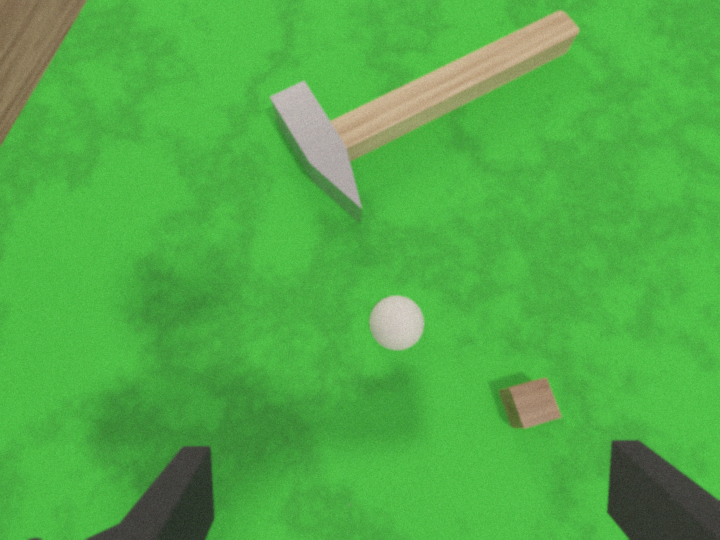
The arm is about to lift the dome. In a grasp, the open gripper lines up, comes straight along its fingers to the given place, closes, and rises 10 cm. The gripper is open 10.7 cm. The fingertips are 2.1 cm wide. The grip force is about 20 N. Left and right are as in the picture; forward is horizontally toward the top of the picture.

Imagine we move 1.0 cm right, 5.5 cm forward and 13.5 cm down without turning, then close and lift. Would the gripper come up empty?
Yes

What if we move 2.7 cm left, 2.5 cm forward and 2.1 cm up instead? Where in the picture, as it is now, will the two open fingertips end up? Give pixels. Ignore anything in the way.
(86, 382) and (526, 377)

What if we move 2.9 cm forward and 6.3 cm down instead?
(262, 388) and (521, 385)
